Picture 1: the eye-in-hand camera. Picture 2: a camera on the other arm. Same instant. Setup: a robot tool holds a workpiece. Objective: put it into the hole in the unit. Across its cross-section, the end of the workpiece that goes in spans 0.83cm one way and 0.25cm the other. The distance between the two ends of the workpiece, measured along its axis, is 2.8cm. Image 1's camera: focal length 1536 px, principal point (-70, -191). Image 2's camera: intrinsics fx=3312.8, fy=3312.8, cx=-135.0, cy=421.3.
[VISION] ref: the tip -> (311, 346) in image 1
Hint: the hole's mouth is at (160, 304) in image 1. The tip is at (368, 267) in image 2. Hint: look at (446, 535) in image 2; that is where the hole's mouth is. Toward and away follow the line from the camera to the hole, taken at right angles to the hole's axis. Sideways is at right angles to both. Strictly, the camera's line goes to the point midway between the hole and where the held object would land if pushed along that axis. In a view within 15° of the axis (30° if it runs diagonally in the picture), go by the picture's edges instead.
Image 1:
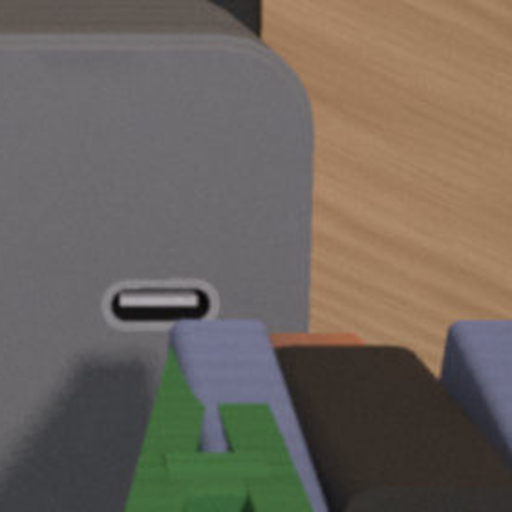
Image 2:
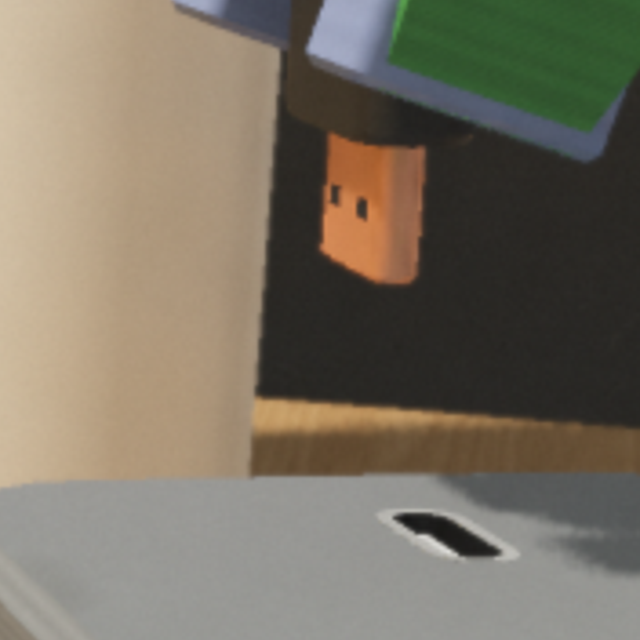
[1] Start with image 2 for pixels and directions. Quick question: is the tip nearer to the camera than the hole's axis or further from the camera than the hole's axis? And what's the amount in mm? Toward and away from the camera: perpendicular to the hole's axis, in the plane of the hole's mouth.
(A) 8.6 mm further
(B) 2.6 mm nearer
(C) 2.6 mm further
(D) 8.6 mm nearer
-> A
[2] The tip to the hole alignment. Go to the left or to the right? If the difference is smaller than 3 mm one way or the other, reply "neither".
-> Right
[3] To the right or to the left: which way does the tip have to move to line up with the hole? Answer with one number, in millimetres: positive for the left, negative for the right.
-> -4.7
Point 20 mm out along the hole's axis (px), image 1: (214, 410)
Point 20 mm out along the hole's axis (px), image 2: (479, 118)
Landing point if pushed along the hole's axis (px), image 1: (272, 292)
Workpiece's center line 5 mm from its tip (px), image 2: (374, 168)
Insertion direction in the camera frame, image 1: [-0.05, -0.07, 1.00]
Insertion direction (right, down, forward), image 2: [-0.04, 0.98, 0.22]
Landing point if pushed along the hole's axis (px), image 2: (352, 487)
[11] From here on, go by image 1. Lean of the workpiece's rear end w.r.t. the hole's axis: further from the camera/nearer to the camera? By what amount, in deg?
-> Nearer, 1 deg
